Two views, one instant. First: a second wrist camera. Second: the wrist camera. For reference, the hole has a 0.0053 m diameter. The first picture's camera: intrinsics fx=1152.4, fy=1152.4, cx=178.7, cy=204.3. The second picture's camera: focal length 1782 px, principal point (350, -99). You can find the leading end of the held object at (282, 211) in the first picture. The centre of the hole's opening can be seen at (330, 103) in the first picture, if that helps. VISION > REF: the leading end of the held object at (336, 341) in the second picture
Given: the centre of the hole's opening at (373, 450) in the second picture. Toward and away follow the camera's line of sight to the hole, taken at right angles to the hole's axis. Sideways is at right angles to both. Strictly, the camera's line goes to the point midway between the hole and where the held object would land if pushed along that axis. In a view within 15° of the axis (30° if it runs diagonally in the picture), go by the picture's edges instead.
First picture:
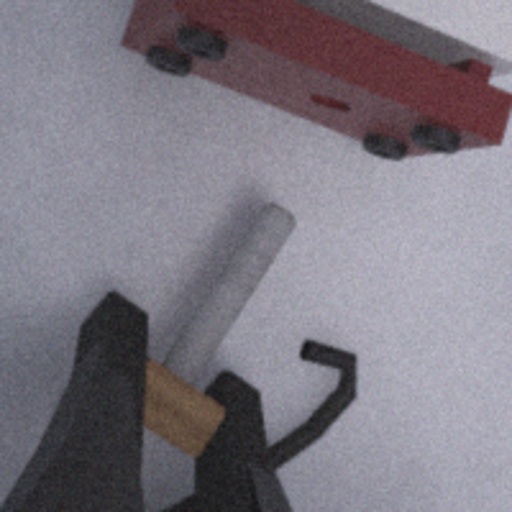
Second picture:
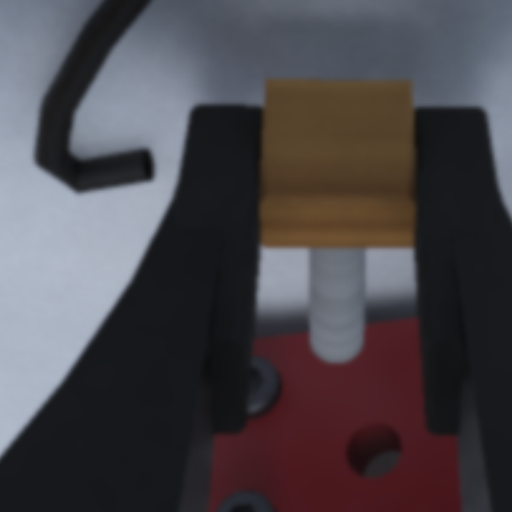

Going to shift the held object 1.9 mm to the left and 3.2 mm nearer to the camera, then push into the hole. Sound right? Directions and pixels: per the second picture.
No. Tilt the held object's tail end 14° to the left and 7° further from the camera, pivoting on its tip. Then make that move, and guide it straight in.
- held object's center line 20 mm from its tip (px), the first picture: (195, 347)
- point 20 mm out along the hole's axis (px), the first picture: (280, 258)
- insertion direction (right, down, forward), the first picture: [0.31, -0.94, 0.11]
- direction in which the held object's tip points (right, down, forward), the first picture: [0.54, -0.82, 0.18]
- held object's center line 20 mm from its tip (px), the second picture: (337, 217)
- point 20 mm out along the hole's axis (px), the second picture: (314, 347)
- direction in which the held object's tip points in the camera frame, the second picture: [-0.01, 0.67, 0.74]
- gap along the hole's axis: 14.0 mm
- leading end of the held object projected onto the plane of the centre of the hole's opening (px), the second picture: (376, 412)
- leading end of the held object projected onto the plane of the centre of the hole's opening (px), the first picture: (316, 105)

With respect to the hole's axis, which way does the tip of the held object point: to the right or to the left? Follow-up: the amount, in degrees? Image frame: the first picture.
right, 15°

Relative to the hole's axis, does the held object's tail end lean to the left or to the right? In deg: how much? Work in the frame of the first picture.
left, 15°

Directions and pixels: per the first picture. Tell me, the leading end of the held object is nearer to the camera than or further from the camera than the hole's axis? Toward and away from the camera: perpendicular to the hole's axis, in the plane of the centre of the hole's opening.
further
